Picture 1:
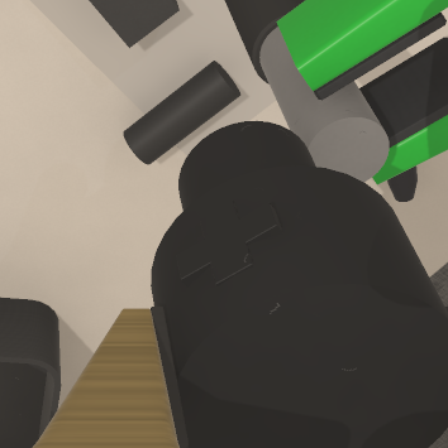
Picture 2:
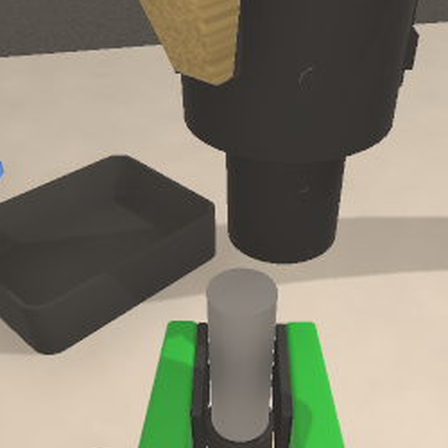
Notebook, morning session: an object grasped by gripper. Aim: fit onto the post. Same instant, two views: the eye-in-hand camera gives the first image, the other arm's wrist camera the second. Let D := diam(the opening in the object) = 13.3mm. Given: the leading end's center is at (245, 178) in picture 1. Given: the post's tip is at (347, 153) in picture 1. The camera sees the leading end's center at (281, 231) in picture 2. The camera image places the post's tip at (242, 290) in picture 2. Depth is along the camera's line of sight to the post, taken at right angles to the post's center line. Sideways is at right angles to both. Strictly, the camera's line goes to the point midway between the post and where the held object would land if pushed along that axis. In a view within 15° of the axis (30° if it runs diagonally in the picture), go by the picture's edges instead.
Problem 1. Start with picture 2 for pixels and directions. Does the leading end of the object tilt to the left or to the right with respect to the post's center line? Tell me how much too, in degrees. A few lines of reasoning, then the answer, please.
Leading end at (281, 231)
30 mm back along its center line: (289, 78)
If it were straight, that would be at (292, 79)
The difference has a component of 2.8 px to the left
At about 6.22 px/mm, that's 2.8 / 6.22 = 0.5 mm
Its tail end leans asin(0.5 / 30) = 1° that way, so its leading end points to the right
Answer: right, 1°
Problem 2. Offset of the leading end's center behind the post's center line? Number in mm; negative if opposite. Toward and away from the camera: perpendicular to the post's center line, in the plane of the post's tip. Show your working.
Picture 2: leading end at (281, 231), post at (242, 290)
Picture 1: leading end at (245, 178), post at (347, 153)
Let g be the gap along the axis, d the offset away from picture 2's camera, and s the offset to the right in picture 2
s ≈ 6.9 mm
In picture 2 it looks 11.8 mm out along the axis: 0.75 g + 0.67 d - 0.03 s = 11.8
In picture 1 it looks -15.3 mm across the axis (right is positive): -1.0 d - 0.04 s = -15.3
Solving: g = 2.6 mm, d = 15.0 mm
Answer: 15.0
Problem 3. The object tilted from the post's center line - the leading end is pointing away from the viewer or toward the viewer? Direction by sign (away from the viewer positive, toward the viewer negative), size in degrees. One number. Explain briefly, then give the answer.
If it were straight, the object would be seen about 54° from end-on
It's seen about 55° from end-on
Its tail end leans 55 - 54 = 1° away from the viewer, so its leading end points toward the viewer
Answer: -1
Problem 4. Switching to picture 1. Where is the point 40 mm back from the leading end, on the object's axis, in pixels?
(301, 347)
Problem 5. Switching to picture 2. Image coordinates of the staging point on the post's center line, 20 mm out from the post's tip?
(243, 196)
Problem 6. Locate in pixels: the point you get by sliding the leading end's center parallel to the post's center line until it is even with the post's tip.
(280, 242)
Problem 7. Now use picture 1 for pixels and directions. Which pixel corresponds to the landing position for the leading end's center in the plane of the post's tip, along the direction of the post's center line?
(242, 170)
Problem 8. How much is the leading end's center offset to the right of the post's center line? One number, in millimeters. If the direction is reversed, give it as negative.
-15.8
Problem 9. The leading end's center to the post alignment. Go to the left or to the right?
right
